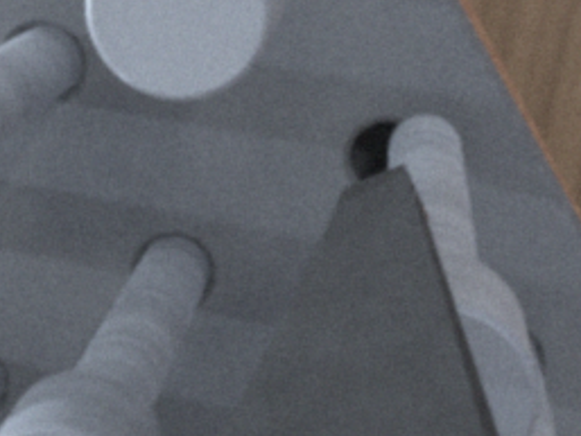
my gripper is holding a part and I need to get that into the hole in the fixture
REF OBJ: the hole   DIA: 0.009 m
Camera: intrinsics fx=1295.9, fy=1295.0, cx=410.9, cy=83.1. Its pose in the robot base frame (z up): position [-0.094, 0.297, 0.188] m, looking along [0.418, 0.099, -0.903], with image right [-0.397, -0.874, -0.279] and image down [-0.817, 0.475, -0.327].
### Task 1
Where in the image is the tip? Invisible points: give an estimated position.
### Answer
[425, 147]

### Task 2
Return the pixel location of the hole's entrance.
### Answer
[386, 158]

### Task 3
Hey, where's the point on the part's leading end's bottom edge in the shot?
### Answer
[425, 174]

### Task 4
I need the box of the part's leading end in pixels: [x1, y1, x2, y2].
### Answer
[396, 119, 453, 174]

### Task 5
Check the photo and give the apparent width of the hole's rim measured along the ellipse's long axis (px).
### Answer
74 px

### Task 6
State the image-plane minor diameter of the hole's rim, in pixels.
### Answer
71 px

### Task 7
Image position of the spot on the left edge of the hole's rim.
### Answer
[349, 158]

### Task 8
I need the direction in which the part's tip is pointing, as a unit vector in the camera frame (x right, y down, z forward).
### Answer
[0.00, -0.20, 0.98]

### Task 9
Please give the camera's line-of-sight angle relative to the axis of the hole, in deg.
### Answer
15 degrees

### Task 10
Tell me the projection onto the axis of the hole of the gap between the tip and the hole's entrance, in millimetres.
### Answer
2 mm

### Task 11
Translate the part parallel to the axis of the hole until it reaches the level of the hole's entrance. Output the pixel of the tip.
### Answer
[425, 143]

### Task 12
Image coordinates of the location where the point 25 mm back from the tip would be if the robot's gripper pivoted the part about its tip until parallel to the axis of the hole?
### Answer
[427, 208]

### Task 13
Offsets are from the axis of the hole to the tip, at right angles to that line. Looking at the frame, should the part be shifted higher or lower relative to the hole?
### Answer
Lower

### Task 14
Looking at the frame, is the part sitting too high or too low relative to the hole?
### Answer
Too high

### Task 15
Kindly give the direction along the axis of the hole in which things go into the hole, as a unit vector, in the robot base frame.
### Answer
[0.58, 0.00, -0.82]

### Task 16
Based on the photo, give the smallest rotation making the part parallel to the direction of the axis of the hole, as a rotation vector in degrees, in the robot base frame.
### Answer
[0, 0, 0]

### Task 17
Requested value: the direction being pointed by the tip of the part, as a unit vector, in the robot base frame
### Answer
[0.58, 0.00, -0.82]
